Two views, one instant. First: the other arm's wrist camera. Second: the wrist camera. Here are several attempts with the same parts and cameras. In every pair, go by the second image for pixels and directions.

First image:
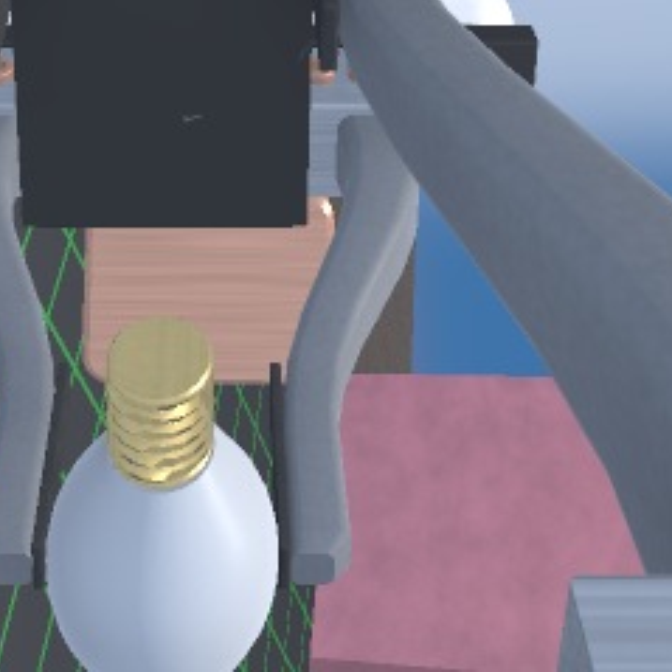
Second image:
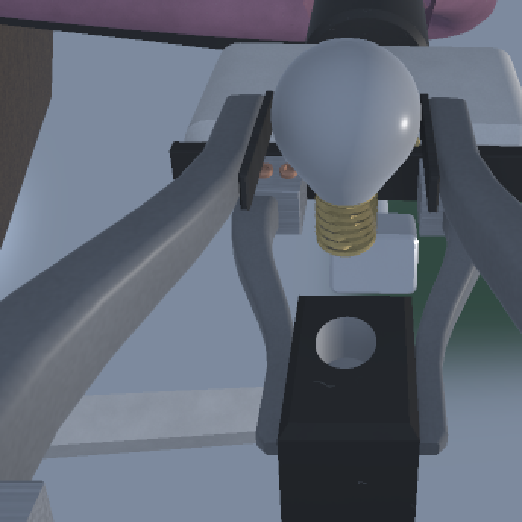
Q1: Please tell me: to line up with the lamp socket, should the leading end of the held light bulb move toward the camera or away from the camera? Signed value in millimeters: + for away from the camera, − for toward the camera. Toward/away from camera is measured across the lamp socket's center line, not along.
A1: 0

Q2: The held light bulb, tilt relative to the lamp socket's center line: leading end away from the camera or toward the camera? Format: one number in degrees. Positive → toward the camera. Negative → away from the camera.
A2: 0

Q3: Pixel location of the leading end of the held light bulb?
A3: x=346, y=236

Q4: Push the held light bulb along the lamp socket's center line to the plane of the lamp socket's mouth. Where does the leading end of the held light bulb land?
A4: x=345, y=341

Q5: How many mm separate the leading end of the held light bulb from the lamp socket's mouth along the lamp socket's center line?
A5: 27 mm

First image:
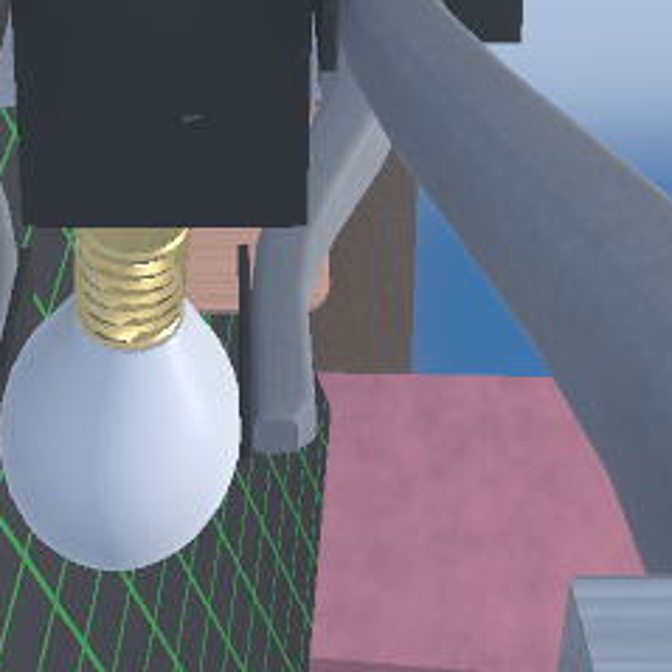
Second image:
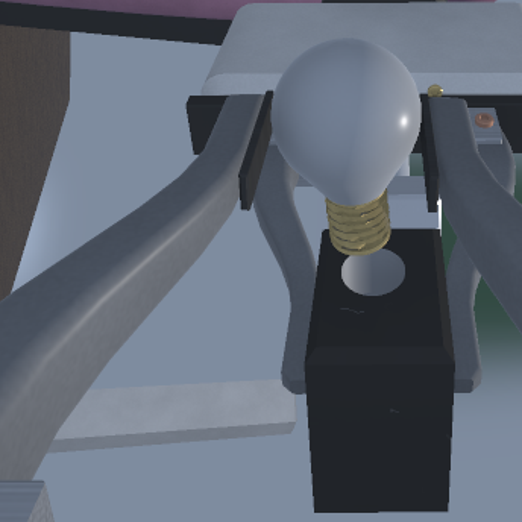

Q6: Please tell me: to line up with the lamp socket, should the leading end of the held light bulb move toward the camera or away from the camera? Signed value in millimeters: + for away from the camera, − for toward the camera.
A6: 0

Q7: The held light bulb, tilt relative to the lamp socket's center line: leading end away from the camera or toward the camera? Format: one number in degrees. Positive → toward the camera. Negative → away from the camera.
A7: 0

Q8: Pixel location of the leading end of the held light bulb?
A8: x=360, y=235

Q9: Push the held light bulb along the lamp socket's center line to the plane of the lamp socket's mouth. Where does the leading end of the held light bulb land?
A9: x=361, y=270

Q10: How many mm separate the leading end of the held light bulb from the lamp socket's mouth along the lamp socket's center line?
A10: 9 mm

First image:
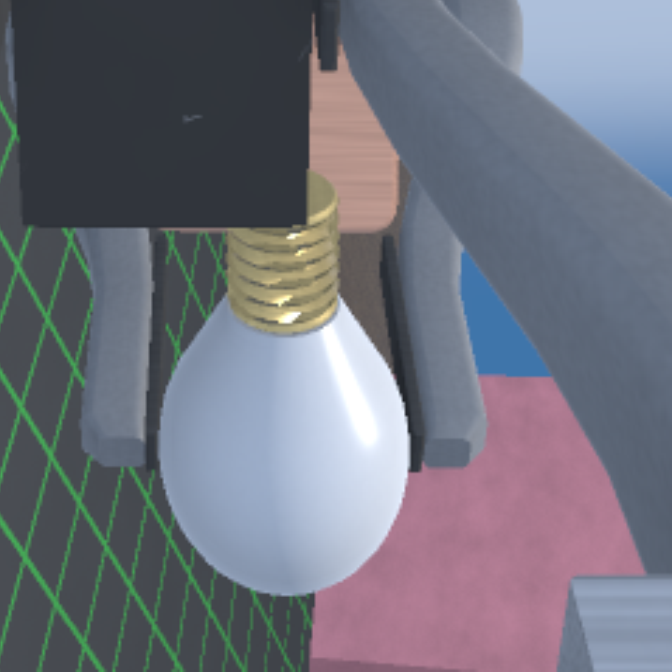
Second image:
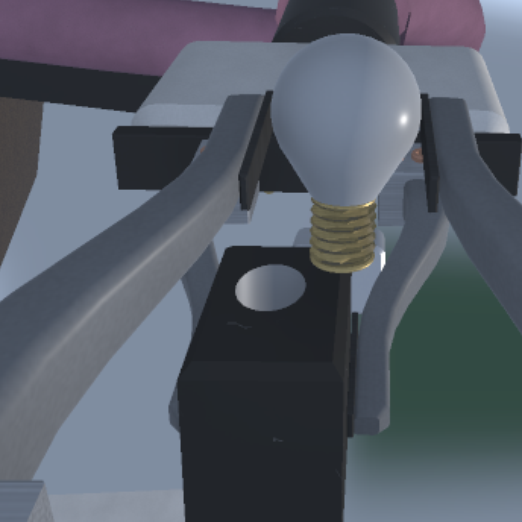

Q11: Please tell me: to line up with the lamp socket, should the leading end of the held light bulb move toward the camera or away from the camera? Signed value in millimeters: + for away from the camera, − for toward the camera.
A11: 2

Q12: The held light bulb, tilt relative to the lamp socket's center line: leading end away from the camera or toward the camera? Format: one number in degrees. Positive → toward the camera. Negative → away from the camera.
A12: 10

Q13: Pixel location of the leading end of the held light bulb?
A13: x=342, y=258

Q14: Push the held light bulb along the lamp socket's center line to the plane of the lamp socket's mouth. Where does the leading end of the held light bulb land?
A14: x=341, y=291

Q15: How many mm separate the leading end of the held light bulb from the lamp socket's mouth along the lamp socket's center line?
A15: 7 mm

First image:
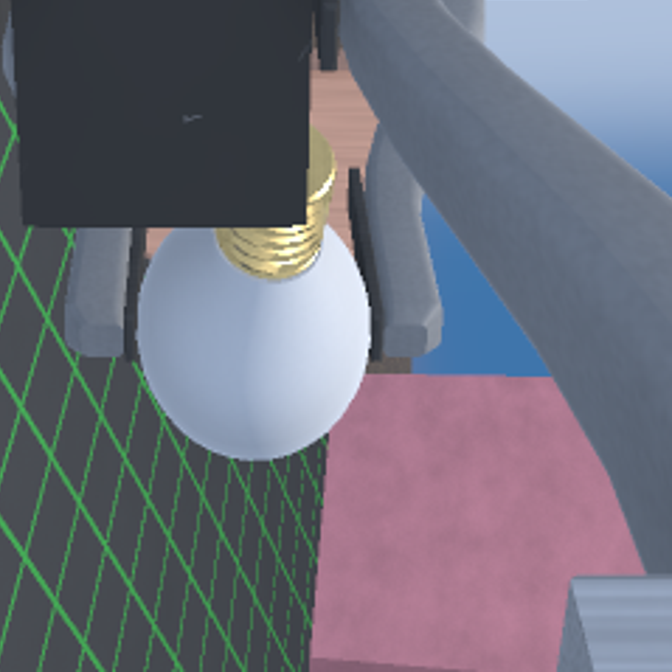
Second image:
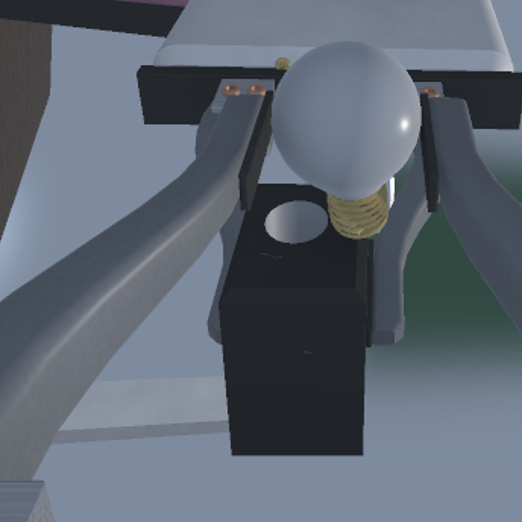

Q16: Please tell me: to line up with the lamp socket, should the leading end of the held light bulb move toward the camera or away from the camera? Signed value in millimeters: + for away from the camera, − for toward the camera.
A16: 2

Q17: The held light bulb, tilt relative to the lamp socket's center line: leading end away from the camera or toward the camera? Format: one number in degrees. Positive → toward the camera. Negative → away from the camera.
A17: -12

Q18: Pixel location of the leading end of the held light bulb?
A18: x=359, y=215

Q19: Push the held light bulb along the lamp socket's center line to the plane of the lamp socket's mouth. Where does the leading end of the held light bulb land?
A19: x=359, y=223

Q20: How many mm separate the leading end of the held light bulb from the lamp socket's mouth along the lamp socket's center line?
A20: 2 mm

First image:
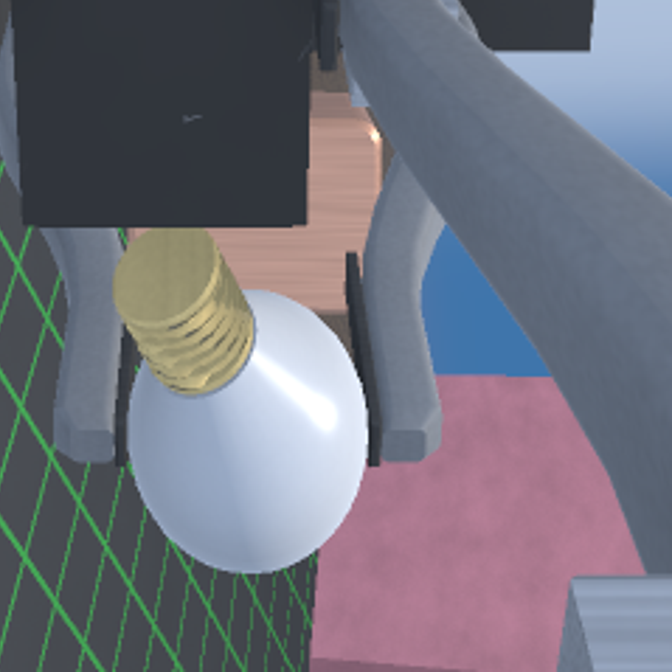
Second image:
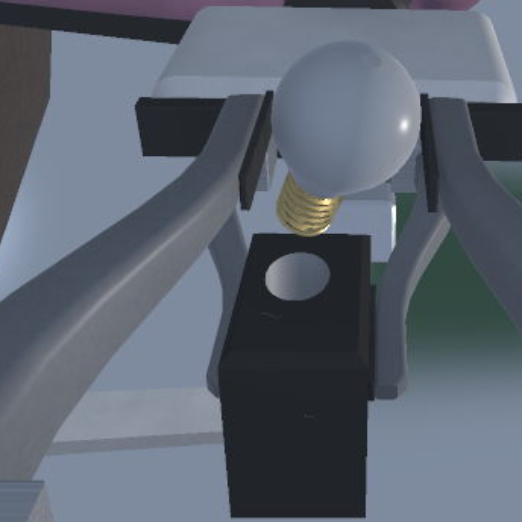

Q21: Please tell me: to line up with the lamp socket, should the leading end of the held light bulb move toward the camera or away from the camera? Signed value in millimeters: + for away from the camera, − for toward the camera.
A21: -5

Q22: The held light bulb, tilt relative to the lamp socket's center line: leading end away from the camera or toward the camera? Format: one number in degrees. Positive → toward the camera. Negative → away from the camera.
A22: -14

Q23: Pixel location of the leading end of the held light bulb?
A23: x=303, y=212

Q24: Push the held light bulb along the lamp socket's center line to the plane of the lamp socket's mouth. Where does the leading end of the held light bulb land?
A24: x=304, y=257

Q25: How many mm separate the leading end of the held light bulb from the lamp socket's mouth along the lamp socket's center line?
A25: 11 mm

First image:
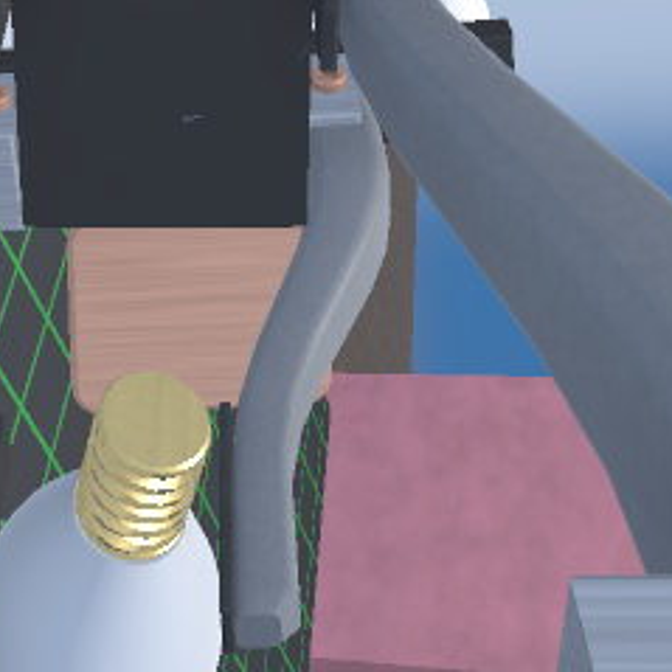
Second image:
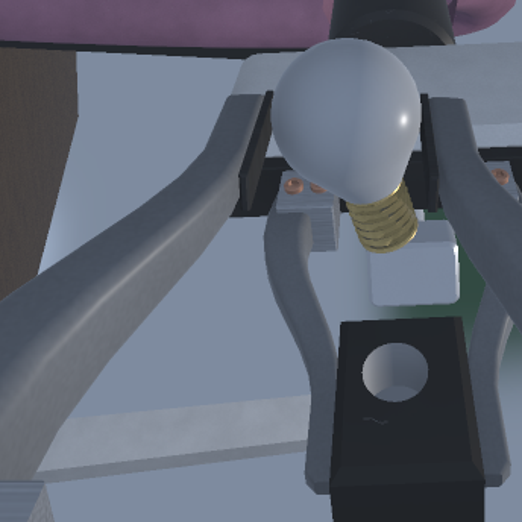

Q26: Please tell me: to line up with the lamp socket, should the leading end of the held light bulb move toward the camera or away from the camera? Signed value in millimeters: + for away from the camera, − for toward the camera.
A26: -10

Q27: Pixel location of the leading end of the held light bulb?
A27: x=389, y=232

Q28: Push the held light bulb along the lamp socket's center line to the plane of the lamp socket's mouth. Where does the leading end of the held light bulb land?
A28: x=394, y=329

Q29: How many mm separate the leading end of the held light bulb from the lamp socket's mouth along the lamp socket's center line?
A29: 25 mm
